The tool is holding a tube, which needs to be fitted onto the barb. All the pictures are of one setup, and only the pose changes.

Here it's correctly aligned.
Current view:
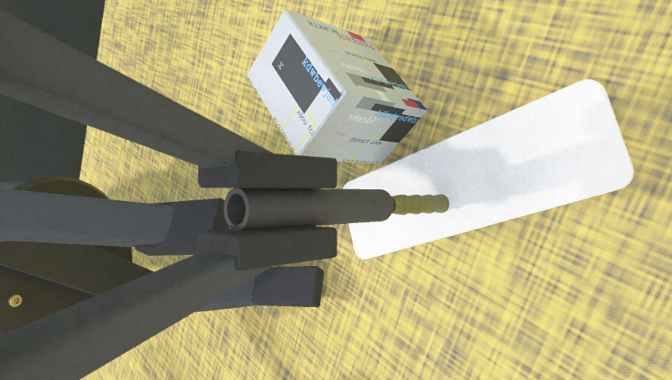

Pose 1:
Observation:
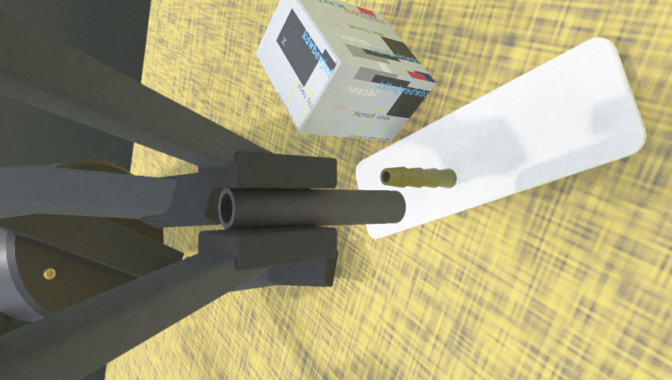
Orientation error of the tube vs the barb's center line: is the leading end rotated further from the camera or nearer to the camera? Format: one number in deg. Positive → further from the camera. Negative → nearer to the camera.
-4
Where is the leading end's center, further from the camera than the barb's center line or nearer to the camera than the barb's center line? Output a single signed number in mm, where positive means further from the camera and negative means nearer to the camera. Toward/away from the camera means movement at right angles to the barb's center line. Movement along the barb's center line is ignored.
-4

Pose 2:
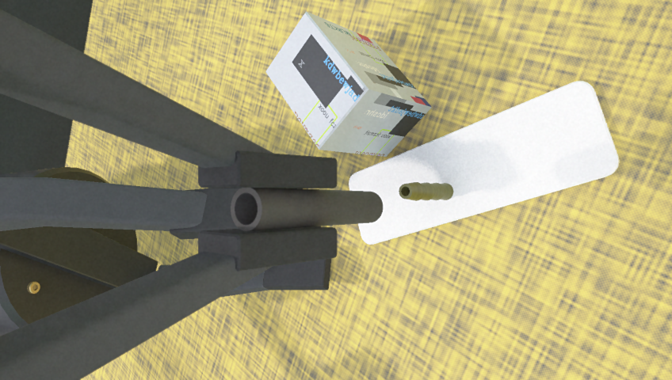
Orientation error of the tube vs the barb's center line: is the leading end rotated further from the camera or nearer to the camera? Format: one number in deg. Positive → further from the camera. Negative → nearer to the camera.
+4
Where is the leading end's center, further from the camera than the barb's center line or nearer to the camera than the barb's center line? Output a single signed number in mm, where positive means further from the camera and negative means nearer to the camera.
0

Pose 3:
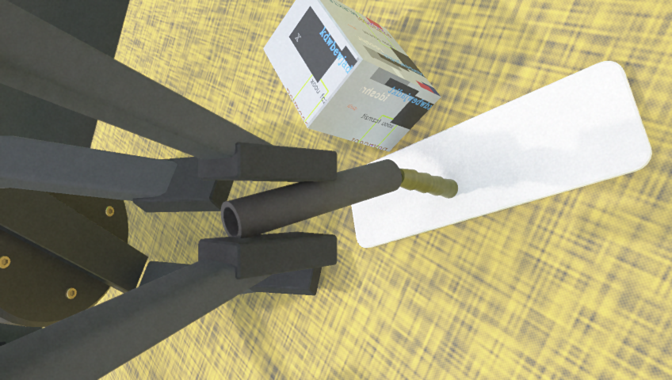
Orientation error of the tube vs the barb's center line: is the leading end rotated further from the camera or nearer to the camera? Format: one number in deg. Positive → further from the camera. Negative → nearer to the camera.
-4
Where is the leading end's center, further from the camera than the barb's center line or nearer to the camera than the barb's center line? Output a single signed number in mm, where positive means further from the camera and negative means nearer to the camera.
0

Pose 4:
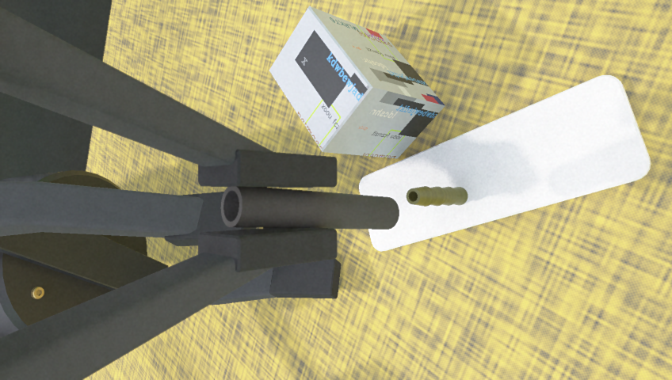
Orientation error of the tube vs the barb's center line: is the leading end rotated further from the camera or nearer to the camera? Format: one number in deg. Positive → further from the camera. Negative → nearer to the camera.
-6
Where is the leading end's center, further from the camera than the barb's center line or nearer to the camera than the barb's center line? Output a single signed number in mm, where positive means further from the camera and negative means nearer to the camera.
0

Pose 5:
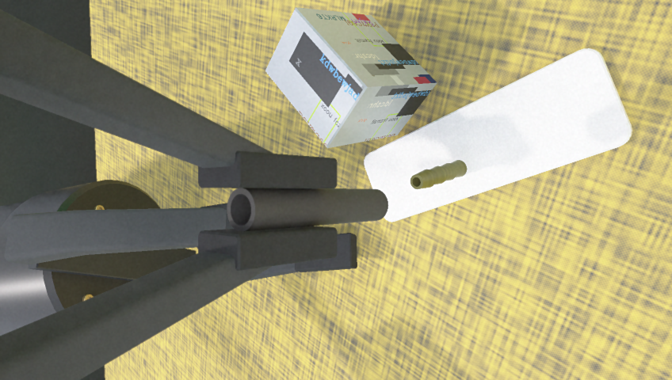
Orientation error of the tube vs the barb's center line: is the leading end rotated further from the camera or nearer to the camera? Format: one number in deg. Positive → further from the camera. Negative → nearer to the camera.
+7
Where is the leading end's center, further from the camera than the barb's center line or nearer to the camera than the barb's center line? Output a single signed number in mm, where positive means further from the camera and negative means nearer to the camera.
-2

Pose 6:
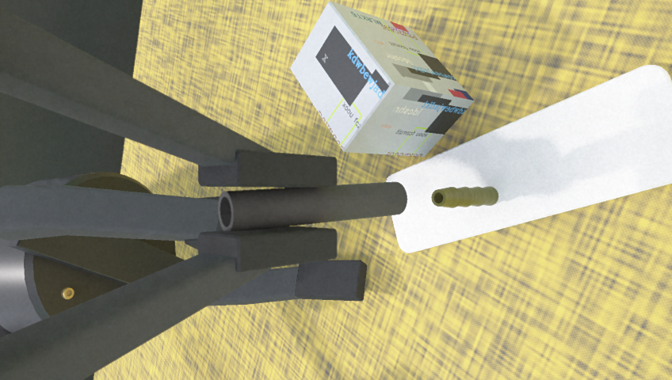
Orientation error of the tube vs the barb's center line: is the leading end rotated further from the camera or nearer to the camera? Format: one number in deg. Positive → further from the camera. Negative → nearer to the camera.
-10
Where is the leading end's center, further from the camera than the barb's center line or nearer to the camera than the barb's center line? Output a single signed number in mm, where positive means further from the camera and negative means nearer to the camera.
+5

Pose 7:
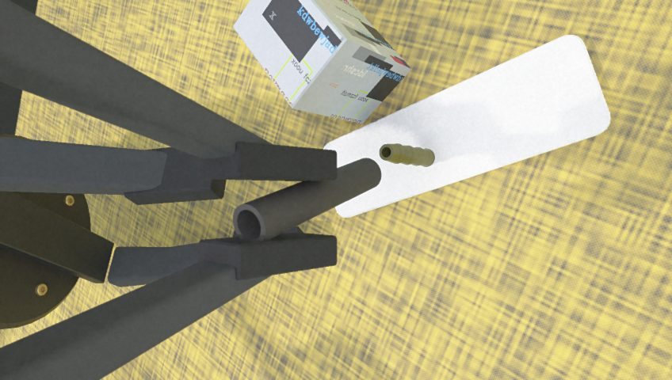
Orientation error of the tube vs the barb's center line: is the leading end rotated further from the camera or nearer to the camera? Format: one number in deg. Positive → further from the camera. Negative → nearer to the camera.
+2
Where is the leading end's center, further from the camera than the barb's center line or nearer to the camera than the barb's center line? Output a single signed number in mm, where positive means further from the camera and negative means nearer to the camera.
+1
